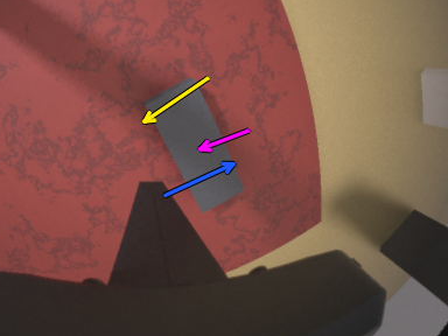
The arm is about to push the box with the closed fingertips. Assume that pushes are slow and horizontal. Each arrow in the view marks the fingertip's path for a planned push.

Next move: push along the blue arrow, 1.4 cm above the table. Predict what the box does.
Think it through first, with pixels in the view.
The push goes from (165, 195) to (233, 164).
In the view, it goes mostly right.
The center of mass is at (196, 148).
The push's line passes below the center of mass.
Pushing right, below the center of mass, turns it counterclockwise.
Answer: It slides, and turns counterclockwise by about 45° (seen from above).
